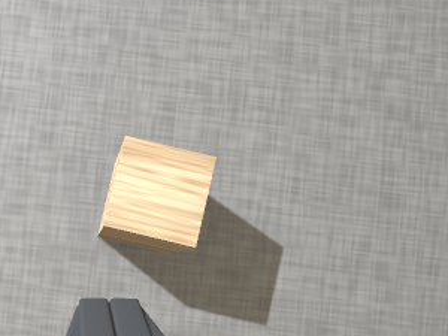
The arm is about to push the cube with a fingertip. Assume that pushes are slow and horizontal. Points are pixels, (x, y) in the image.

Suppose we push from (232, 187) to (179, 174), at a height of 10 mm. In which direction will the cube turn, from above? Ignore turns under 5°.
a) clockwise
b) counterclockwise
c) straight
b
